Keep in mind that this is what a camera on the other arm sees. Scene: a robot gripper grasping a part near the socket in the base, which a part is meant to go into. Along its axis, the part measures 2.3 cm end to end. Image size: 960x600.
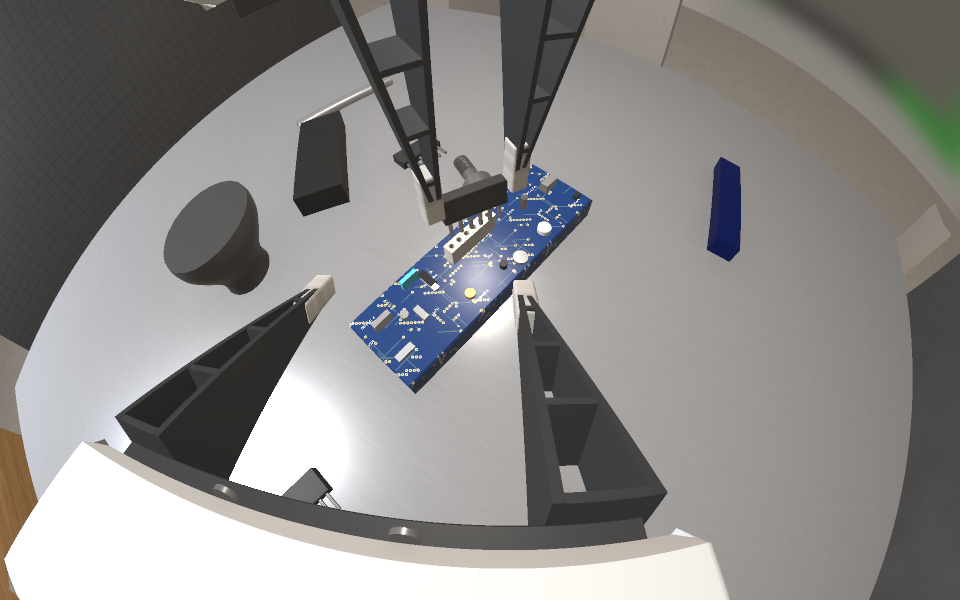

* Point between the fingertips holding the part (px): (475, 199)
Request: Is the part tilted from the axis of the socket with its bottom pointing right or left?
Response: Right
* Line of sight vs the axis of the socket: 37°
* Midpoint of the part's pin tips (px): (476, 225)
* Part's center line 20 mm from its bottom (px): (472, 193)
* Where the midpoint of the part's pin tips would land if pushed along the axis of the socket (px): (476, 228)
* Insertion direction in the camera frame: [0.02, 0.44, 0.90]
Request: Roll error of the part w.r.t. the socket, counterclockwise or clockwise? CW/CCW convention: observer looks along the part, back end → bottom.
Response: Clockwise
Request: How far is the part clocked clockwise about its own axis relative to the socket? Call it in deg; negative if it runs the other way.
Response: 21
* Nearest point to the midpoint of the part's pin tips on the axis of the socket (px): (470, 226)
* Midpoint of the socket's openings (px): (470, 229)
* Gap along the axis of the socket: 2.3 mm
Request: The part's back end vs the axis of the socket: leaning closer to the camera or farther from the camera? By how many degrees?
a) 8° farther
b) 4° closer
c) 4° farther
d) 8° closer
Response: a
